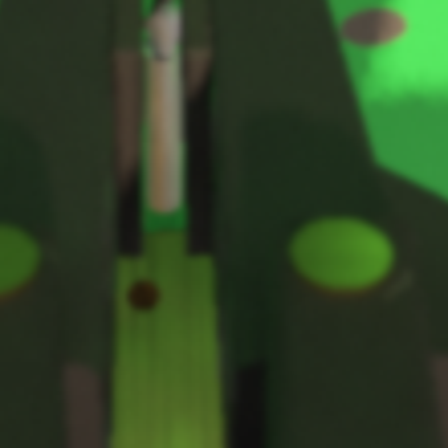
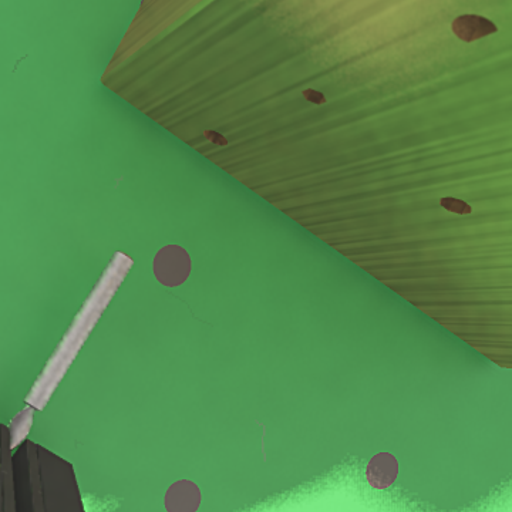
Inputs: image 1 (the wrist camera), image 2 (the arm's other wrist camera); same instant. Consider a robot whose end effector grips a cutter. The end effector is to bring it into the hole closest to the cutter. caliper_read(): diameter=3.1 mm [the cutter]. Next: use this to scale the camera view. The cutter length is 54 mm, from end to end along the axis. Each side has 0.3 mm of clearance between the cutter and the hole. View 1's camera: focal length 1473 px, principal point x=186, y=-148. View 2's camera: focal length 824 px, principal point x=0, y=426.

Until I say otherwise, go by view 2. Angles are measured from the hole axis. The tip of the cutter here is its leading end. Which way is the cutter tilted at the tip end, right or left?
Right

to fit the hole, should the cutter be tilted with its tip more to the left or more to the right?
left

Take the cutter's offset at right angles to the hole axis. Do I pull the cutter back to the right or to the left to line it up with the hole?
right

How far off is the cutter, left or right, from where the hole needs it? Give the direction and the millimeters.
3 mm left

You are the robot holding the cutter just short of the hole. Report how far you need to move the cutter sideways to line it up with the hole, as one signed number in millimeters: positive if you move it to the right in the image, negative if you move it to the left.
+3 mm

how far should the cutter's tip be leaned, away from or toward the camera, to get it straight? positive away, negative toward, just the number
+2.9°

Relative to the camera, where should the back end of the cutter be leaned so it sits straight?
Toward the camera
